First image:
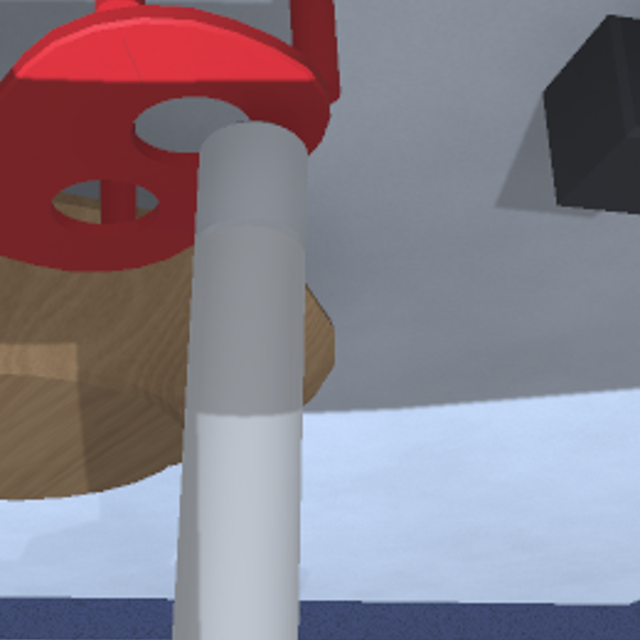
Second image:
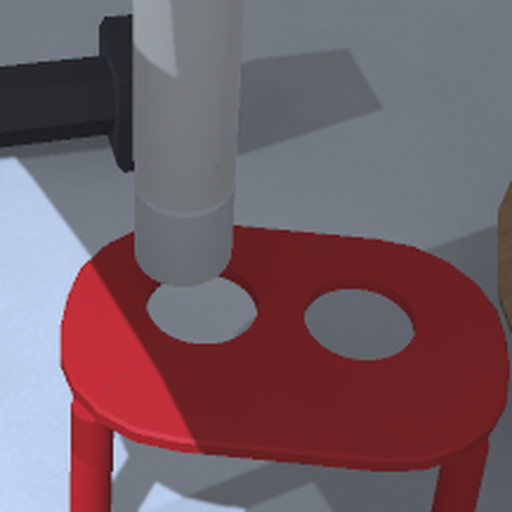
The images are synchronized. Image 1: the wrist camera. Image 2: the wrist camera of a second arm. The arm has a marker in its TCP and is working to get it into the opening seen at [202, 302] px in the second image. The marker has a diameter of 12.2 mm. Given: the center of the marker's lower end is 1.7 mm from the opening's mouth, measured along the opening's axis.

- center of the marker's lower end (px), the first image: [253, 149]
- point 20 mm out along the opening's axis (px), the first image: [197, 294]

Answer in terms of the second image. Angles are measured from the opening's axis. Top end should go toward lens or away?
away
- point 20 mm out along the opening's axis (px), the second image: [211, 174]

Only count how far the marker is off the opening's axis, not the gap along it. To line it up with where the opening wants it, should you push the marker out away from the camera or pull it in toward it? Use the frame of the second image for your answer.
Pull in

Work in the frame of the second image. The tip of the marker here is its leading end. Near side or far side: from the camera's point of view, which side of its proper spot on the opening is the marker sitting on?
Far side
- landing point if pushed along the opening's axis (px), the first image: [253, 136]
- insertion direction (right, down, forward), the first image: [-0.03, -0.96, 0.28]
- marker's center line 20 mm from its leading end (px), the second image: [185, 139]
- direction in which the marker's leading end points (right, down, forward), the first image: [0.05, -0.93, 0.36]
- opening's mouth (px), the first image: [191, 133]
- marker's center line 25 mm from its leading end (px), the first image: [246, 345]
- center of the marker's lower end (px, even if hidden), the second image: [183, 254]
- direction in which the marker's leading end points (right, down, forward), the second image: [-0.04, 0.80, 0.60]

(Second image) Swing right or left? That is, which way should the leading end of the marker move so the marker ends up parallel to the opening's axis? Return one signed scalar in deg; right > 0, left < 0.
-1.6

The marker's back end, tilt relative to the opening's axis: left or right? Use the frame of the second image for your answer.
left
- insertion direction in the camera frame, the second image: [-0.07, 0.86, 0.51]
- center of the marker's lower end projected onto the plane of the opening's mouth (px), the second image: [182, 264]

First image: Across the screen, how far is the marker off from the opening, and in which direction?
6.9 mm to the right

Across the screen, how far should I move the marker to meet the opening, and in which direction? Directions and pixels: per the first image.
6.9 mm to the left
